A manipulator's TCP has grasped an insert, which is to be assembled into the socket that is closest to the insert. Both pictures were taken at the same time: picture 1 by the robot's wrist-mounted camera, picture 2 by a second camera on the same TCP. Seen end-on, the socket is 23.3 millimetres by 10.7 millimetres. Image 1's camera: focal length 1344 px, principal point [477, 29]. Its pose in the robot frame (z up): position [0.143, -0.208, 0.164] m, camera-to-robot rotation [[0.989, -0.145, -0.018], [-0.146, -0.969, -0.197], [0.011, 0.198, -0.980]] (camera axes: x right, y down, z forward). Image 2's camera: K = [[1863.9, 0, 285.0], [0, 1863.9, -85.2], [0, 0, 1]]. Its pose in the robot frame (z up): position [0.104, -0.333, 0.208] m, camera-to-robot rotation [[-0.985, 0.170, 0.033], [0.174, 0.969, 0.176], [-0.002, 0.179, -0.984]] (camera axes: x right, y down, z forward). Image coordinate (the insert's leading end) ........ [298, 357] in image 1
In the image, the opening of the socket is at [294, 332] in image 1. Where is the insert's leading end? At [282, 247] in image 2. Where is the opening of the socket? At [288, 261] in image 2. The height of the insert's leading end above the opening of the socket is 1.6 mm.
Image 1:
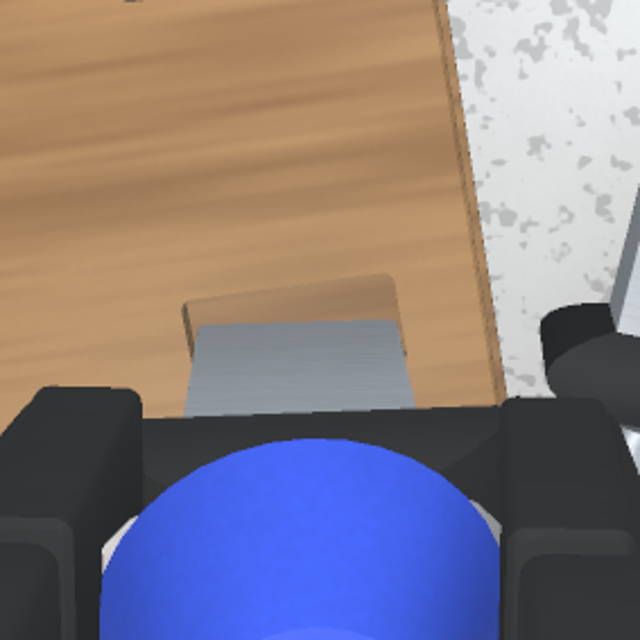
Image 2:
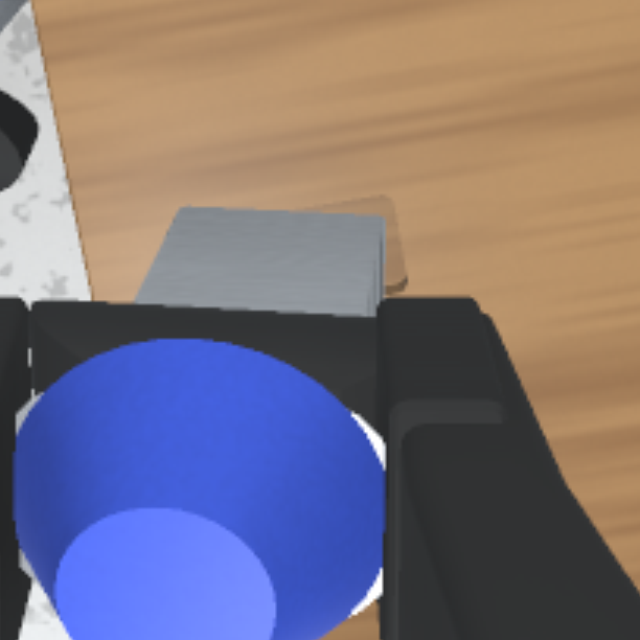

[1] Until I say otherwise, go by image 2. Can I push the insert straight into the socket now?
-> No. Tilt the insert's rear end 7 degrees right and 3 degrees to the near side, pivoting on its leading end. Twist it 10 degrees counterclockwise, as seen from its rear end. Move the insert 2.1 mm to the far side. Then slide it straight in.
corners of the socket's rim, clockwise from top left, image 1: [179, 301], [392, 270], [408, 362], [197, 392]
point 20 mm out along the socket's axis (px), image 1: [268, 421]
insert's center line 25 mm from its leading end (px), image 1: [301, 465]
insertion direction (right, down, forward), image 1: [-0.01, -0.20, 0.98]
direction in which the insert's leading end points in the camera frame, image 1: [-0.14, -0.15, 0.98]
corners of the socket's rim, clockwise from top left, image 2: [167, 230], [392, 193], [409, 291], [186, 328]
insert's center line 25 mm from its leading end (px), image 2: [244, 361]
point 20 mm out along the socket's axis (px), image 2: [288, 340]
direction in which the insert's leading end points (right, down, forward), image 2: [0.13, -0.23, 0.96]
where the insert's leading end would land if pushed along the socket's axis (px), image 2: [282, 241]
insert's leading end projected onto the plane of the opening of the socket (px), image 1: [299, 350]
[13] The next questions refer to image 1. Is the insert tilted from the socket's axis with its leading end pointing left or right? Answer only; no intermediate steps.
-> left
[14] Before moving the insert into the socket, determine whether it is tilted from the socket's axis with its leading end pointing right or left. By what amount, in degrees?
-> 6 degrees left
